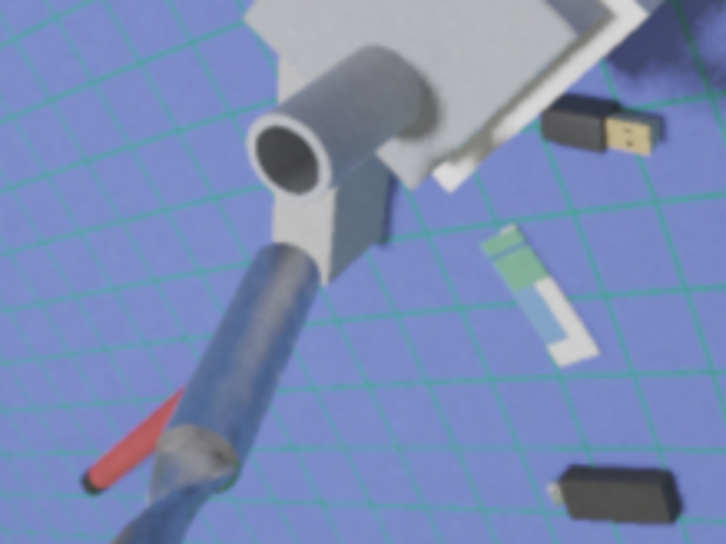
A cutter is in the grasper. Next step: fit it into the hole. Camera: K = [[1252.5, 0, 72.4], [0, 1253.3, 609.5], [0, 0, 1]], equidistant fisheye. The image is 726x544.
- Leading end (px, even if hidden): x=287, y=270
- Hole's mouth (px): x=287, y=160
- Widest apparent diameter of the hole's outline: 80 px
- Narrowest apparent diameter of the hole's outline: 54 px
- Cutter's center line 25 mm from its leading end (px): x=250, y=349
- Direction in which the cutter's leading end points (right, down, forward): [0.36, -0.70, 0.62]
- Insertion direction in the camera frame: [0.66, -0.64, 0.39]
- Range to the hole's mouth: 22.5 cm
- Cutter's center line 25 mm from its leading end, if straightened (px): x=199, y=347
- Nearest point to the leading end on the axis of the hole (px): x=245, y=193
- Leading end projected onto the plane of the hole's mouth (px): x=327, y=235
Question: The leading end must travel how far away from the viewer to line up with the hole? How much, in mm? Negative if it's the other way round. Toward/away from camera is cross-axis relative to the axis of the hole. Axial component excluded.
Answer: -4.8
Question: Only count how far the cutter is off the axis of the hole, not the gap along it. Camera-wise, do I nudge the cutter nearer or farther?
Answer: nearer
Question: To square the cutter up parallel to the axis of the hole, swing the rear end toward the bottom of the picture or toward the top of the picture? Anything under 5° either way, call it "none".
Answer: Up
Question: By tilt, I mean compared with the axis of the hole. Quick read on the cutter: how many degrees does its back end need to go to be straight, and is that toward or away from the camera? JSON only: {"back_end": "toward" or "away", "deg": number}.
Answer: {"back_end": "away", "deg": 18}
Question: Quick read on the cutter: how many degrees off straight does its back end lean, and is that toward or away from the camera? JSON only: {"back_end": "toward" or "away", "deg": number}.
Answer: {"back_end": "toward", "deg": 18}
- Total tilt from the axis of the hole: 22°
